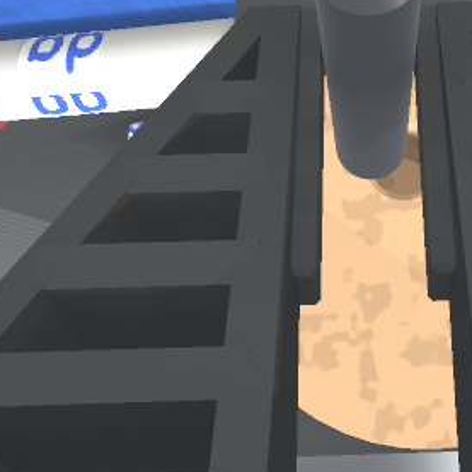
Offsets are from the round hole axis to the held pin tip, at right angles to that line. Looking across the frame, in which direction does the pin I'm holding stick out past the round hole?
To the left.
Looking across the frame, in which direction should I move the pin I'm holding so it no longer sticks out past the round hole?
To the right.
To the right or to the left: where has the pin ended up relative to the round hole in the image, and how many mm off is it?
To the left, 4 mm
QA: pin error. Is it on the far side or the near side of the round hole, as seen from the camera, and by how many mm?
Near side, 3 mm
